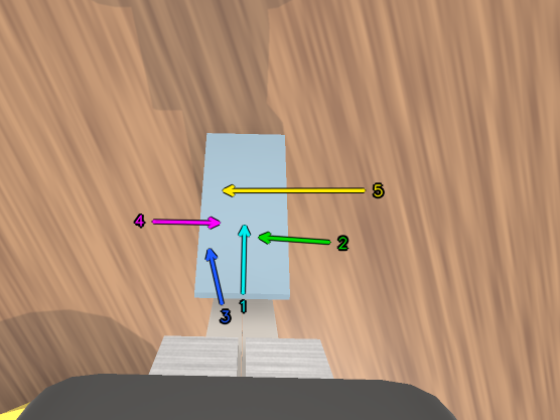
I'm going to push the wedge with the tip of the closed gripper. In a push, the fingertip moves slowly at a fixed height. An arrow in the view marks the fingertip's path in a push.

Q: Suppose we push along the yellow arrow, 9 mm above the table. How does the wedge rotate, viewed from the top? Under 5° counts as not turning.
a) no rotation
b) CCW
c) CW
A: b
